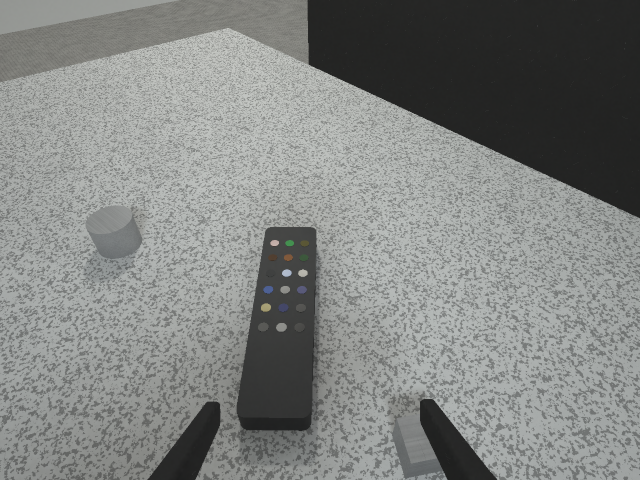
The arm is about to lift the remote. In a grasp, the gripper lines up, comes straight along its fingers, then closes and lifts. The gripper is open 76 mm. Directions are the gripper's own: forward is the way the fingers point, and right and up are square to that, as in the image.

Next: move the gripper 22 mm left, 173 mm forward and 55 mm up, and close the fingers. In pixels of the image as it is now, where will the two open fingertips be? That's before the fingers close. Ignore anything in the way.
[242, 241] and [338, 240]

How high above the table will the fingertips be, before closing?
22 mm

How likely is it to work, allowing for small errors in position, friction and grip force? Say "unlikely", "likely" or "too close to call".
too close to call

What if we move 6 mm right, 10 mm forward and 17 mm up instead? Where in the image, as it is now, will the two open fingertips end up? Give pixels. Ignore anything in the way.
[239, 359] and [428, 357]
